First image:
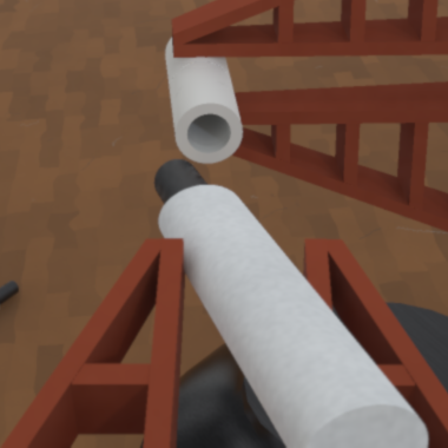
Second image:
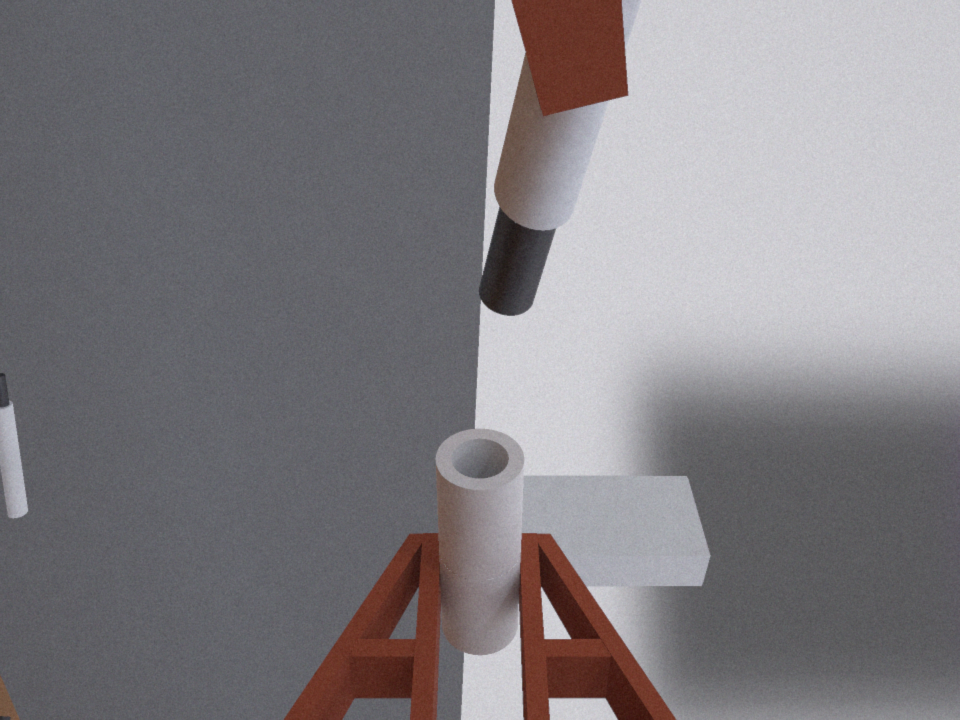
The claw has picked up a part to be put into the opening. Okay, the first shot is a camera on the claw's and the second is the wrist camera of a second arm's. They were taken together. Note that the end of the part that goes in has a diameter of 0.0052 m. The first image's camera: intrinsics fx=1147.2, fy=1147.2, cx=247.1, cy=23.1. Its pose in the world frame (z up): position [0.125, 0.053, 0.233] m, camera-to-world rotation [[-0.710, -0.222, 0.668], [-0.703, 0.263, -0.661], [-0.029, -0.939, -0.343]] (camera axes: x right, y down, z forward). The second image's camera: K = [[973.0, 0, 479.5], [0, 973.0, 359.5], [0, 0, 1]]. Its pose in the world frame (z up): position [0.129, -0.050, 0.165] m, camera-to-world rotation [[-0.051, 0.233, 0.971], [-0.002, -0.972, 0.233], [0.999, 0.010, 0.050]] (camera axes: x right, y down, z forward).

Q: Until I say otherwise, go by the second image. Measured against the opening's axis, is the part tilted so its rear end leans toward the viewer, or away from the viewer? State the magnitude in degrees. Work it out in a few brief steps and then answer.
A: If it were straight, the part would be seen about 56° from end-on
It's seen about 47° from end-on
Its rear end leans 56 - 47 = 9° toward the viewer, so its leading end points away from the viewer
Final answer: 9 degrees toward

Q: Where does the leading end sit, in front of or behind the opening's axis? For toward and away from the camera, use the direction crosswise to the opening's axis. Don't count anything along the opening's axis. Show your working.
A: The second image: leading end at (505, 296), opening at (480, 458)
The first image: leading end at (175, 179), opening at (209, 133)
Let g be the gap along the axis, d the offset away from the second image's camera, and s the offset to the right in the second image
s ≈ 2.3 mm
In the second image it looks 14.8 mm out along the axis: 0.72 g + 0.69 d - 0.01 s = 14.8
In the first image it looks -4.7 mm across the axis (right is positive): -0.99 d + 0.17 s = -4.7
Solving: g = 15.7 mm, d = 5.1 mm
Final answer: behind

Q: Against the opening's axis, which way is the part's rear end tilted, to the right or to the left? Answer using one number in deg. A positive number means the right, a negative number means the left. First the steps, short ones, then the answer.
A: Leading end at (505, 296)
10 mm back along its center line: (529, 213)
If it were straight, that would be at (507, 200)
The difference has a component of 21.3 px to the right
At about 11.73 px/mm, that's 21.3 / 11.73 = 1.8 mm
Its rear end leans asin(1.8 / 10) = 10° that way, so its leading end points to the left
Final answer: +10

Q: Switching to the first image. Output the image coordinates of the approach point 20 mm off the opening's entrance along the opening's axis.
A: (224, 215)

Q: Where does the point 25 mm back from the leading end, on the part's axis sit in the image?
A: (234, 264)

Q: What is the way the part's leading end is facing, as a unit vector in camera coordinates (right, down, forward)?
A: [-0.28, -0.19, 0.94]

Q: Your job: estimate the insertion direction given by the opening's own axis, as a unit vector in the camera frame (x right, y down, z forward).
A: [-0.12, -0.37, 0.92]

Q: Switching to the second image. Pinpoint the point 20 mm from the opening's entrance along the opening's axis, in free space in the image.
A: (480, 287)

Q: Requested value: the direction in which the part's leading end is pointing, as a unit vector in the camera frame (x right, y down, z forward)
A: [-0.18, 0.66, 0.73]

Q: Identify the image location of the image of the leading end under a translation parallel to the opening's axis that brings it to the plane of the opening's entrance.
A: (503, 423)

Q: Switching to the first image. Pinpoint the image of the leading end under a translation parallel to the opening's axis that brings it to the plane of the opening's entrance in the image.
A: (168, 118)

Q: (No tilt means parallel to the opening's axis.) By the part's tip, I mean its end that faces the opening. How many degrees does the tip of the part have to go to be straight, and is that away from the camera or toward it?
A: 9°, toward the camera
